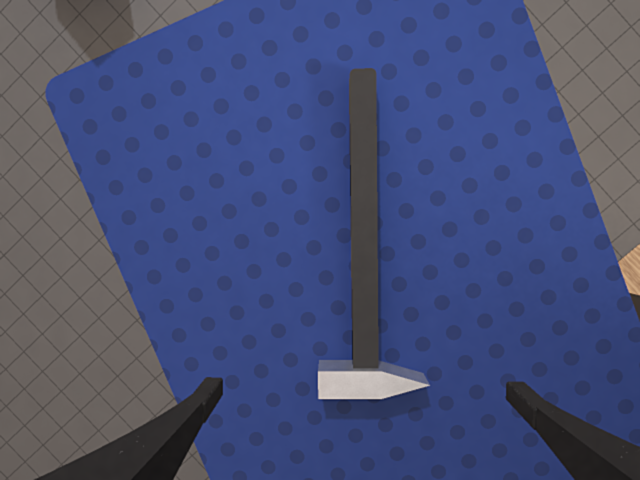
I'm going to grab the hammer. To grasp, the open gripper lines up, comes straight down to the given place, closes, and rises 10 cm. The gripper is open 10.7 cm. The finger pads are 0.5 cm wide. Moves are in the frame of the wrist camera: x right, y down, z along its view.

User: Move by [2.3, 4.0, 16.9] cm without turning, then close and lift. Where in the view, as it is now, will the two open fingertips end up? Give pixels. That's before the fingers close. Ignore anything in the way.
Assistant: [303, 354] and [430, 356]

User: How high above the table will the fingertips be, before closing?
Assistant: 1.1 cm

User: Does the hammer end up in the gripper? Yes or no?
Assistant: Yes
